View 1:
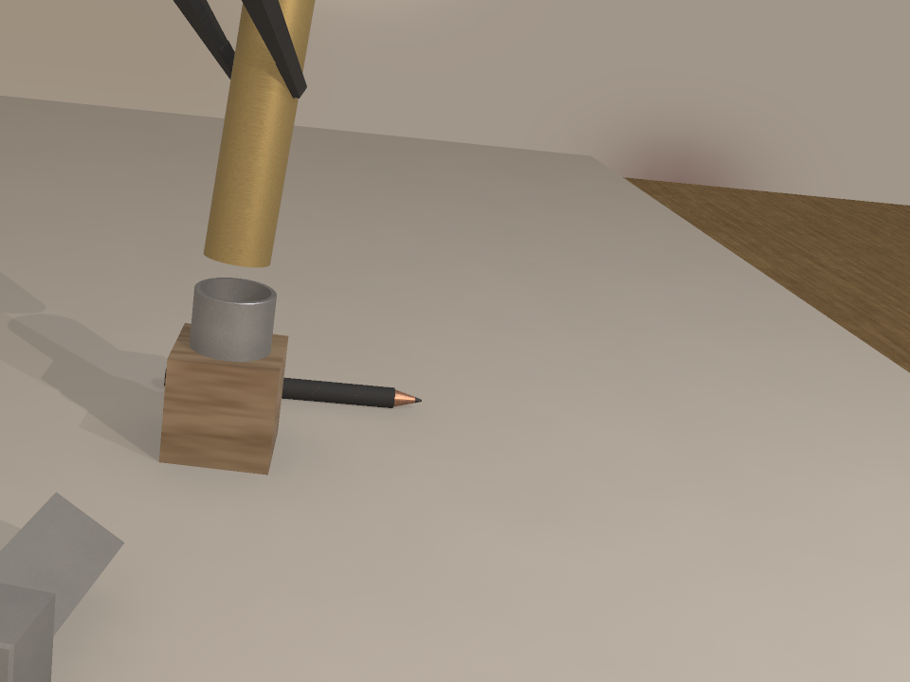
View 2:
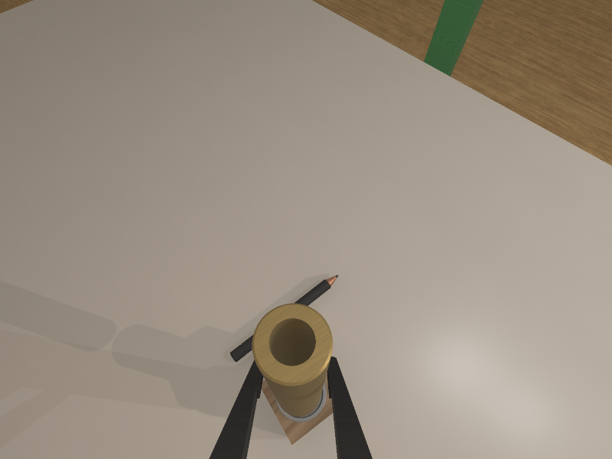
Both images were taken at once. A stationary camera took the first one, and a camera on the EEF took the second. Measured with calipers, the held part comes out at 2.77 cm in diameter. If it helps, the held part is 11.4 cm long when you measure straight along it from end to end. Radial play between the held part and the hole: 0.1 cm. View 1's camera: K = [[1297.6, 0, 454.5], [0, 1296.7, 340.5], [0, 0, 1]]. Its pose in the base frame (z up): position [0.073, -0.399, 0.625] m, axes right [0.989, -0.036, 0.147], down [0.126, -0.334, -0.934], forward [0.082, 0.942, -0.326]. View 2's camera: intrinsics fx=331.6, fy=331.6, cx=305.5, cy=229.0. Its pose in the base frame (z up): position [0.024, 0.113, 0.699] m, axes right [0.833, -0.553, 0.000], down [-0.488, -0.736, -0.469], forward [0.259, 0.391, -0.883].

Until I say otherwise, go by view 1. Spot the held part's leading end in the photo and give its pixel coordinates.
(237, 258)
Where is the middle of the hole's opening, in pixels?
(236, 290)
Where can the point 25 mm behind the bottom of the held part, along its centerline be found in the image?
(246, 199)
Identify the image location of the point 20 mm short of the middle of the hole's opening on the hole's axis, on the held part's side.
(240, 244)
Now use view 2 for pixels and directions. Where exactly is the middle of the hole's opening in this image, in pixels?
(300, 392)
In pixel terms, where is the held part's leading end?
(298, 391)
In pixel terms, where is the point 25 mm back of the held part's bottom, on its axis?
(297, 384)
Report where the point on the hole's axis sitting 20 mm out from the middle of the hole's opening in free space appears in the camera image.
(300, 391)
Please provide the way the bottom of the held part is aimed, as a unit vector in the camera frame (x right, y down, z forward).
[0.00, 0.56, 0.83]
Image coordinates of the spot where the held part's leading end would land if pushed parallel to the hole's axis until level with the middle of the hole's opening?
(299, 392)
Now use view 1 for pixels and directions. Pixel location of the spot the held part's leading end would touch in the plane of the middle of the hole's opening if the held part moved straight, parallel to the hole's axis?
(234, 289)
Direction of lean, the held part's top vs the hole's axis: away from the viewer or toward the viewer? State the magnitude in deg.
5° away
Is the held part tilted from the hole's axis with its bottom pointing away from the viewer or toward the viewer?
toward
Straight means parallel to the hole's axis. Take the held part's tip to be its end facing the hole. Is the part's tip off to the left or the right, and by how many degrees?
The left, 4°
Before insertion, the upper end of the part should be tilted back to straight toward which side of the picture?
Left
